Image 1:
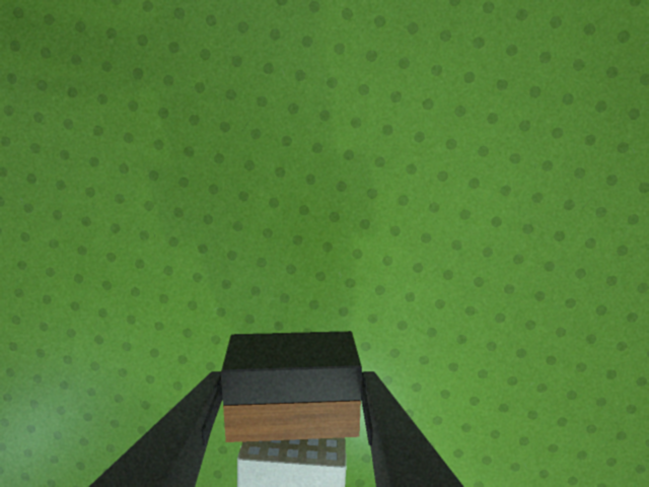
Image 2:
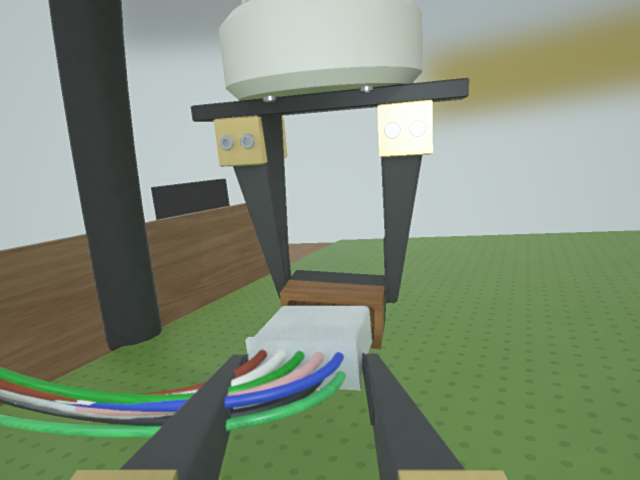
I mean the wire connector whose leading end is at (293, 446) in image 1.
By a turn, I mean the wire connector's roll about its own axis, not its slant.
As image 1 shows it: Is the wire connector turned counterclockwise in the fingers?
no
